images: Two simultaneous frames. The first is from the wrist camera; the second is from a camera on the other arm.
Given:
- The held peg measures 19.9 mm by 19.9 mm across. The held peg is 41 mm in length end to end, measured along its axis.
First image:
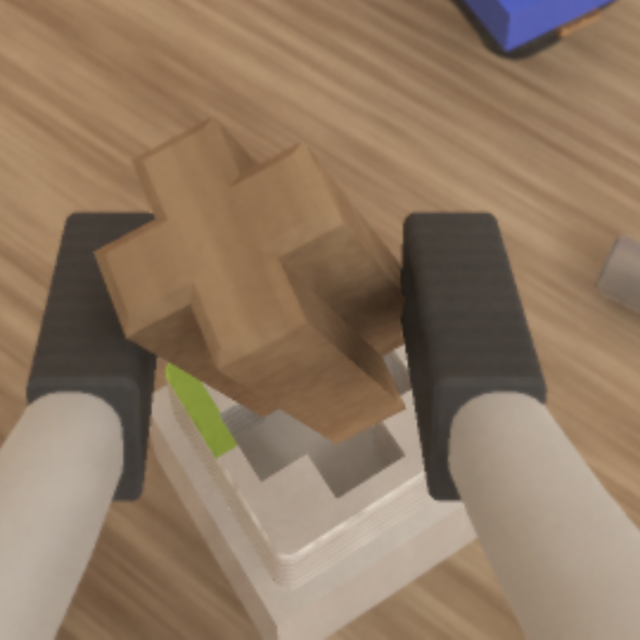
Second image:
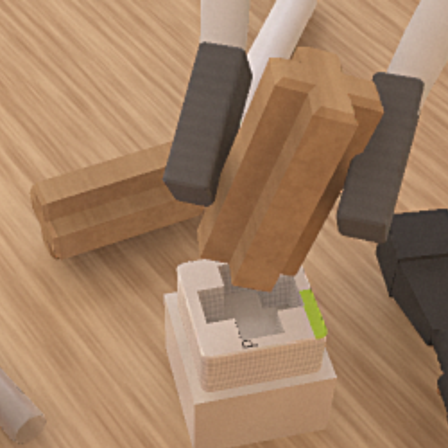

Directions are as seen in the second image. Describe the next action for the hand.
Tilt the held peg's back end 18° to the left and 7° nearer to the camera, pivoting on its leading end. Roll it 10° anticlockwise, as seen from its back end. Move the held peg 2 mm to the right and 1 mm further from the camera. Then slide it straight in.
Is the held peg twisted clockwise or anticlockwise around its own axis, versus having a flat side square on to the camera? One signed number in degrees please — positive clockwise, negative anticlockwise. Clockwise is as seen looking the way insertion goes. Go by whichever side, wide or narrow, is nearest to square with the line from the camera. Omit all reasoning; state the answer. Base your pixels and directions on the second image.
-22
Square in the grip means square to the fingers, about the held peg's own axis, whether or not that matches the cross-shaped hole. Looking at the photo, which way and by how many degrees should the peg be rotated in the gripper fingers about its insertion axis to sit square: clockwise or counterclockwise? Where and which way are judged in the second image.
clockwise, 23°
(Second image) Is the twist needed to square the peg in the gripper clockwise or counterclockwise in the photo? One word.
clockwise
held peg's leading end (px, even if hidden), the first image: (334, 342)
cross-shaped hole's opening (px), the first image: (319, 399)
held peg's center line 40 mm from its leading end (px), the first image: (214, 237)
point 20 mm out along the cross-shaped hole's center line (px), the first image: (320, 323)
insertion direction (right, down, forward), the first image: [0.03, 0.59, 0.81]
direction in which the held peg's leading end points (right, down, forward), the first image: [0.29, 0.39, 0.87]
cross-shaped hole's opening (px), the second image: (250, 298)
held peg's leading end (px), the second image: (244, 257)
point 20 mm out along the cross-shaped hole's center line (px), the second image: (255, 229)
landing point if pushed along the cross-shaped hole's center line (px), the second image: (241, 300)
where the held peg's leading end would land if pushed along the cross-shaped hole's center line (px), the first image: (332, 389)
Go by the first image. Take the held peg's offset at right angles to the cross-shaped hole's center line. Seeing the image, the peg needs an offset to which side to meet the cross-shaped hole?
The left
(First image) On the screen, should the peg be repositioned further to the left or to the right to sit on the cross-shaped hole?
It should be repositioned further to the left.
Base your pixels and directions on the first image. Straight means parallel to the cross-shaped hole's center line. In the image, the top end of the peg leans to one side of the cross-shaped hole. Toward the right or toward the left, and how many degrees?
Toward the left, 15°
